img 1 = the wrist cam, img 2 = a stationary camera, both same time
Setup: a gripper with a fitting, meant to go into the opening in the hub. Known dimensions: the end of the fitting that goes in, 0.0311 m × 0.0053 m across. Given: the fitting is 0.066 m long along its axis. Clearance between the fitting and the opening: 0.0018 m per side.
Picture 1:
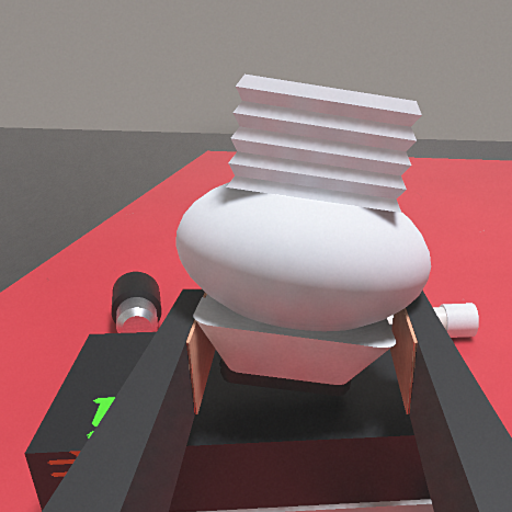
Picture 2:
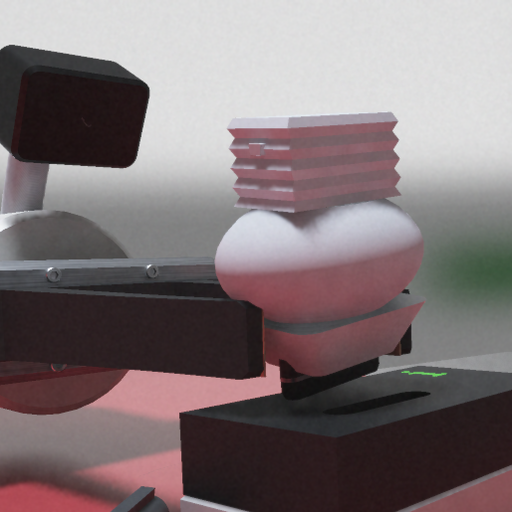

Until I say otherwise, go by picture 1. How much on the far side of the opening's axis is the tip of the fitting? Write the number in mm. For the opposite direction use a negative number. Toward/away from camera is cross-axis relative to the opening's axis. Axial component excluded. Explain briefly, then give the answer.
Picture 1: tip at x=284, y=384, opening at x=284, y=360
Picture 2: tip at x=333, y=382, opening at x=379, y=402
Let g be the gap along the axis, d the offset away from picture 1's camera, and s the offset to the right in picture 1
s ≈ -0.1 mm
In picture 1 it looks -5.7 mm out along the axis: 0.84 g + 0.54 d = -5.7
In picture 2 it looks 5.3 mm out along the axis: 0.98 g - 0.12 d - 0.13 s = 5.3
Solving: g = 3.4 mm, d = -15.9 mm
So: -15.9
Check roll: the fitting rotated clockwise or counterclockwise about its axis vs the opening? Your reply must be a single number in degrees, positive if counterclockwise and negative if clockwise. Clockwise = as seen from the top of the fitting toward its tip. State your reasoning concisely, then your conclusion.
Across its tip, its midline runs from x=224, y=377 to x=344, y=391
Matched to the opening, that would run from x=224, y=379 to x=343, y=389
So it's rolled about 4° clockwise
So: -4
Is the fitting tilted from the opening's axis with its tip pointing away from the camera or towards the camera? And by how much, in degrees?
towards, 6 deg
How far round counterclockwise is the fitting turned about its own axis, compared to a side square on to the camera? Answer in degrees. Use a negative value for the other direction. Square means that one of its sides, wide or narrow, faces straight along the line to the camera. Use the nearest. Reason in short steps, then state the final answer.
Across its tip, its midline runs from x=224, y=377 to x=344, y=391
Square to the camera, that would run from x=224, y=375 to x=344, y=393
So it's rolled about 3° counterclockwise
So: 3
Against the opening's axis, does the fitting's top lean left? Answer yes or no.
no
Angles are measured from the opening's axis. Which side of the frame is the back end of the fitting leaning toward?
Right
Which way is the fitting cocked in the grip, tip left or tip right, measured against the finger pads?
left
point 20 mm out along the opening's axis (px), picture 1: x=283, y=293
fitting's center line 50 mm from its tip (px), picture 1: x=316, y=172
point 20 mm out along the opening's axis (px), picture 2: x=377, y=319
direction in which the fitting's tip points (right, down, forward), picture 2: [0.03, 0.97, 0.25]
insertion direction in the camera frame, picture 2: [0.02, 1.00, 0.07]
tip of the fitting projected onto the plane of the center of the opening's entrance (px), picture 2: x=333, y=396
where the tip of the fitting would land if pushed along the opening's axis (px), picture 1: x=285, y=396
